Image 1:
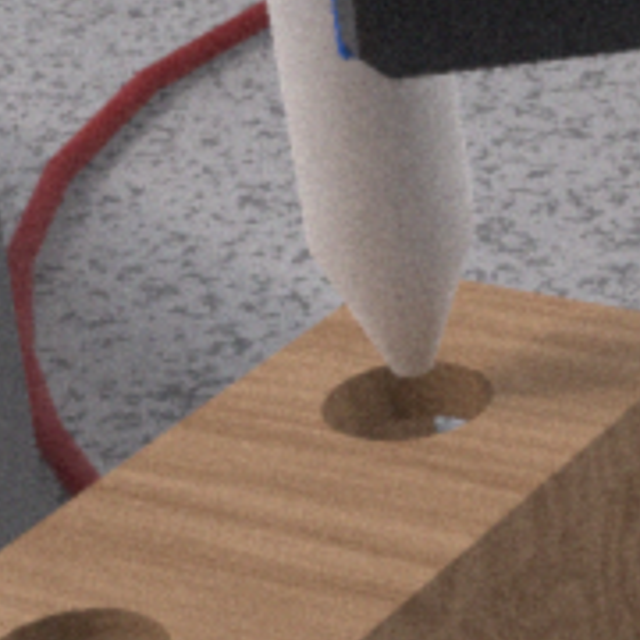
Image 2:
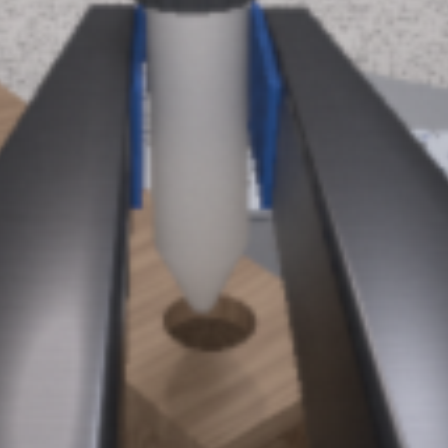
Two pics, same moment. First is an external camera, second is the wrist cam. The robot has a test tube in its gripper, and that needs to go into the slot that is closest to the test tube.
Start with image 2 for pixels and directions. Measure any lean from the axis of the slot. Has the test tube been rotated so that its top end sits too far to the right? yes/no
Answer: no
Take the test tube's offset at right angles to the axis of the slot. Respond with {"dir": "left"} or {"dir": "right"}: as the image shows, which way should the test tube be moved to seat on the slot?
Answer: {"dir": "right"}
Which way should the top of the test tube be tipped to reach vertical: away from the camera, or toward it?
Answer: toward
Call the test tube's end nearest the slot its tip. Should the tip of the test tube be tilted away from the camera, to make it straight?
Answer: Yes
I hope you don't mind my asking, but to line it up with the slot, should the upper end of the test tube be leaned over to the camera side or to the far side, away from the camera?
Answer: Camera side
